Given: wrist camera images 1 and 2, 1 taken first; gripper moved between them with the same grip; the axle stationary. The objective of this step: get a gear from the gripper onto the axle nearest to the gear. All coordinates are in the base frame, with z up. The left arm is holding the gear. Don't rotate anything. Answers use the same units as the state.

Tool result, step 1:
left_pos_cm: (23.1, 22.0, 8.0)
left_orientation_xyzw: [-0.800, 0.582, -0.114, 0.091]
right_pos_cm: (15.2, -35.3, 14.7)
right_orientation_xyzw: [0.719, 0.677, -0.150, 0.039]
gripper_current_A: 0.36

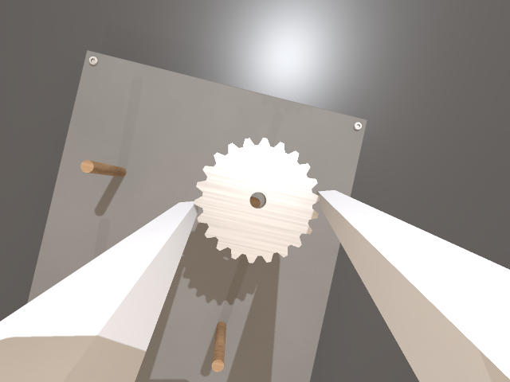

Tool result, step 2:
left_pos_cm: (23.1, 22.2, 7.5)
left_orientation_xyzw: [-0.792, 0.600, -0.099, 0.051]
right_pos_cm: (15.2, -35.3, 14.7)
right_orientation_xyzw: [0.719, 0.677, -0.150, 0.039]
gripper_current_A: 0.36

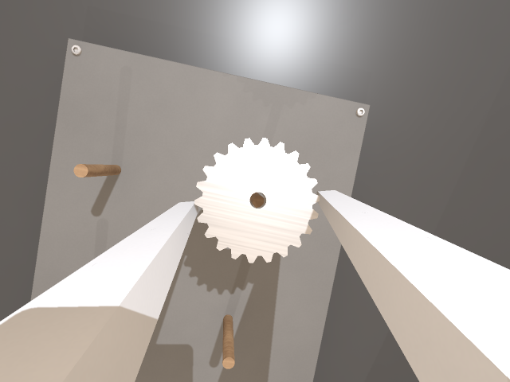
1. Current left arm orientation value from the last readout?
[-0.792, 0.600, -0.099, 0.051]
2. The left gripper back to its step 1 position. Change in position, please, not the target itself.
(0.0, -0.2, 0.5)
